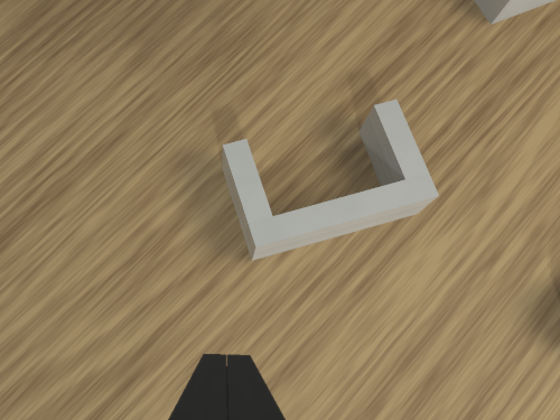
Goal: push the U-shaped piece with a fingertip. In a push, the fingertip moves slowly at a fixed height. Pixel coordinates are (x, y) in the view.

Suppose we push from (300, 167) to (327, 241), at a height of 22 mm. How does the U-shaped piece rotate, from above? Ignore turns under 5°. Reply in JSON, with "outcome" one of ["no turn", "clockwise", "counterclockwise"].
{"outcome": "counterclockwise"}
